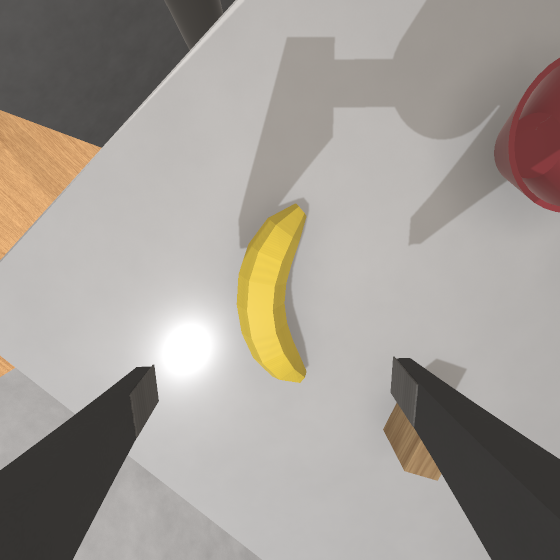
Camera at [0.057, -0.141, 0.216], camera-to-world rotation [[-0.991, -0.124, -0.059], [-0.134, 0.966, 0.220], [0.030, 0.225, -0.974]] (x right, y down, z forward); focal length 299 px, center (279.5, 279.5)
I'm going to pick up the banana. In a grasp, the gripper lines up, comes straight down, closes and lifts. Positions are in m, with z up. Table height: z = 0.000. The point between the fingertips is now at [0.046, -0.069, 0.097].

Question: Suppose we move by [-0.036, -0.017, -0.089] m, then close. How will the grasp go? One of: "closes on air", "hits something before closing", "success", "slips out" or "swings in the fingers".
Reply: hits something before closing

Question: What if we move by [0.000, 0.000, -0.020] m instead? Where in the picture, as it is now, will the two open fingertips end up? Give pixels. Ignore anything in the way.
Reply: [171, 361] and [376, 354]

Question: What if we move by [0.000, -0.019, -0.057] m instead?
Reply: [192, 303] and [362, 298]

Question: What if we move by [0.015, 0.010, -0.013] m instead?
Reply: [133, 382] and [346, 375]
